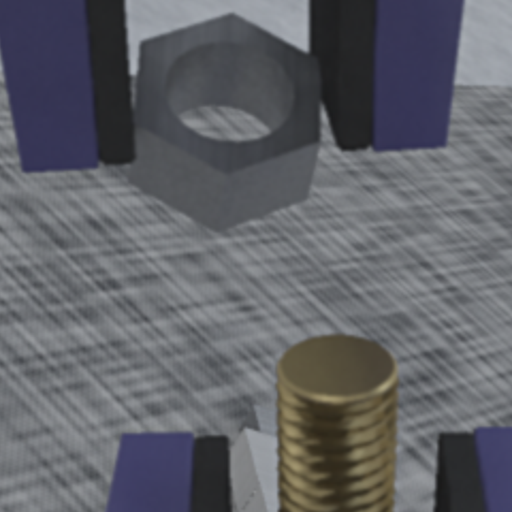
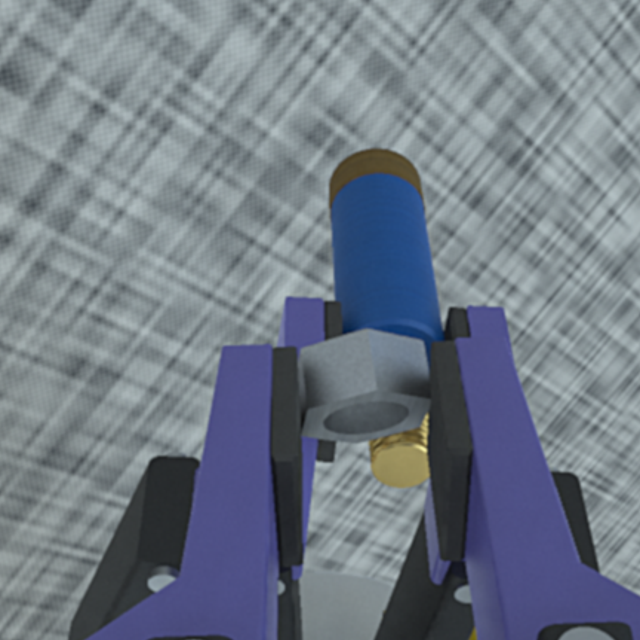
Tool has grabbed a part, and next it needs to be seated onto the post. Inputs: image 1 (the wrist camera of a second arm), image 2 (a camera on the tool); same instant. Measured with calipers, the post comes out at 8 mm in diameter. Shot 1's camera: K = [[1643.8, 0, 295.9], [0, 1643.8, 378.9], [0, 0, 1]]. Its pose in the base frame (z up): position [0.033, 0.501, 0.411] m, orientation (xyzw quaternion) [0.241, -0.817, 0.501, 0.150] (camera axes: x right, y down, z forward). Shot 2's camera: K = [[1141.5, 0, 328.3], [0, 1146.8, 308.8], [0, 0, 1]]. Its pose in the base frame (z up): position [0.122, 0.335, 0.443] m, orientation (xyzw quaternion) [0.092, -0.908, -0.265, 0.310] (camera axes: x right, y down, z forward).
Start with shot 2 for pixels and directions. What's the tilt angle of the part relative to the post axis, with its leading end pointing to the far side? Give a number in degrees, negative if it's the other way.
-25
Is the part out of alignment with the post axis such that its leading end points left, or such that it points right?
left
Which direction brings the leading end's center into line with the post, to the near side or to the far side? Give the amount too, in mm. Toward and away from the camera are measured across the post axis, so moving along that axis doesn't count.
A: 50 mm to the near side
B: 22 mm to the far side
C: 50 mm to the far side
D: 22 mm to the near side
B
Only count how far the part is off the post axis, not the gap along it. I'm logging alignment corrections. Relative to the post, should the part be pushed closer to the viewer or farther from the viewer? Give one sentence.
It should be pushed farther from the viewer.
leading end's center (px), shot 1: (219, 153)
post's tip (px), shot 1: (337, 364)
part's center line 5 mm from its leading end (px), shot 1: (226, 107)
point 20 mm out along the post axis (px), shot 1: (340, 70)
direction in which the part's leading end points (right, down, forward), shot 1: [-0.14, 0.52, 0.84]
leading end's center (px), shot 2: (357, 358)
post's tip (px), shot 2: (403, 467)
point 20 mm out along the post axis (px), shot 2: (417, 604)
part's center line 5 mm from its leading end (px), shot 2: (363, 402)
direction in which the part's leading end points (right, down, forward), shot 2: [-0.13, -0.89, 0.44]
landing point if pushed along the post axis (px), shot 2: (355, 329)
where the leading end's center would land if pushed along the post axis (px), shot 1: (221, 210)
